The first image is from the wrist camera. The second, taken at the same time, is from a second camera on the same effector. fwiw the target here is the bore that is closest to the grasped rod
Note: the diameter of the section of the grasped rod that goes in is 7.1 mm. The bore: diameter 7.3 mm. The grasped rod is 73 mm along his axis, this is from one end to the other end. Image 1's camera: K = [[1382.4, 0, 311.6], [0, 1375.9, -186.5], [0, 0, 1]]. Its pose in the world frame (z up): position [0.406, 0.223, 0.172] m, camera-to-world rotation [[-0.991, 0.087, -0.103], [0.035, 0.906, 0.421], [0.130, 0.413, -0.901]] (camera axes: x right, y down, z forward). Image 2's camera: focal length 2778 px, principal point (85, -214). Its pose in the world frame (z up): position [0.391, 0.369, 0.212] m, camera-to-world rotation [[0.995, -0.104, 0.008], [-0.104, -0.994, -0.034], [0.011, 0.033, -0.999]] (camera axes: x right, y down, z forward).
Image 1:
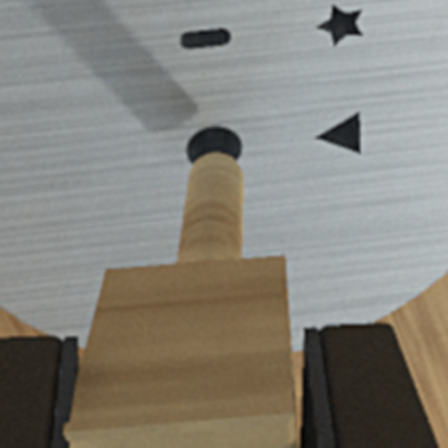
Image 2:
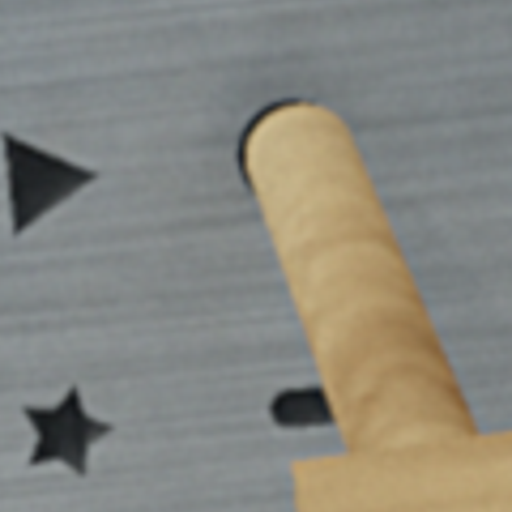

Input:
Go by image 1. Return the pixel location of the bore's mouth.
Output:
(214, 149)
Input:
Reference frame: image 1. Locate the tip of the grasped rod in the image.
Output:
(216, 180)
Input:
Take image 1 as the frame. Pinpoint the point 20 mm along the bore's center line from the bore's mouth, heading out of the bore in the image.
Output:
(225, 257)
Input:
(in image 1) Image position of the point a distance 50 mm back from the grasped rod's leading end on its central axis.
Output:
(200, 377)
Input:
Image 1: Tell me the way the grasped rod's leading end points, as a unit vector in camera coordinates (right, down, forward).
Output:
[-0.04, -0.09, 1.00]
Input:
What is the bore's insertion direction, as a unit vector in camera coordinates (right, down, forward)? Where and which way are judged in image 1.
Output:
[-0.13, -0.41, 0.90]
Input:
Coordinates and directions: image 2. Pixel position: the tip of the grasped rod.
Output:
(300, 153)
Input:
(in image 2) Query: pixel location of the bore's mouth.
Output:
(292, 154)
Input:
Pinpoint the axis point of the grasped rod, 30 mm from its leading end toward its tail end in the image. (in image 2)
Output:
(402, 415)
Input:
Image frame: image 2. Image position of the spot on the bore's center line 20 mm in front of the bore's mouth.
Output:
(321, 210)
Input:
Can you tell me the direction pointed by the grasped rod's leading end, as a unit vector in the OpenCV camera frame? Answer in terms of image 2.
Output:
[-0.12, -0.36, 0.93]
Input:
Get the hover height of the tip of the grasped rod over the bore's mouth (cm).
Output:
0.5 cm
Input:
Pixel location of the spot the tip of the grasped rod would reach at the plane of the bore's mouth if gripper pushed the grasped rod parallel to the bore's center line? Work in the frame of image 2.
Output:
(293, 141)
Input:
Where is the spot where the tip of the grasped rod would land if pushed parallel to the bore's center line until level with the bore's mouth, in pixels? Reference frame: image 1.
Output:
(213, 154)
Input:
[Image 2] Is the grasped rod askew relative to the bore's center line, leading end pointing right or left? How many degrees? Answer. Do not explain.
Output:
left, 6.0°
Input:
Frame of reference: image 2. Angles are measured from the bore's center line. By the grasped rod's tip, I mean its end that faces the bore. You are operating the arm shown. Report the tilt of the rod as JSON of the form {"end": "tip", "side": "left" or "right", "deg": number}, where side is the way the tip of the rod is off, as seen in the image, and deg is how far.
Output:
{"end": "tip", "side": "left", "deg": 6.0}
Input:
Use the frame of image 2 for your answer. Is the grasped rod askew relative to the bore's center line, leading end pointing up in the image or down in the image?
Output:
up
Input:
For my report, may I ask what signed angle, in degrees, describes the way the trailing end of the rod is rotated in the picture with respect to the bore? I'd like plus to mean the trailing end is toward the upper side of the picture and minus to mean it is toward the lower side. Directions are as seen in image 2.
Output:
-19.1°
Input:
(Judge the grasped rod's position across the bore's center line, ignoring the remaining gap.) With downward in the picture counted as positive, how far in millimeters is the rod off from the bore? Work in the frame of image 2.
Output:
-1 mm
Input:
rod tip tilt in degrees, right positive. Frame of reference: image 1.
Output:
3.7
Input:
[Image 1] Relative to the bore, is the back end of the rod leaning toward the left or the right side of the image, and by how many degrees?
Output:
Toward the left side, 3.7 degrees
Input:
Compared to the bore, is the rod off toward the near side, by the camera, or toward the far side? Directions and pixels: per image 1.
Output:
Toward the far side, 1 mm.
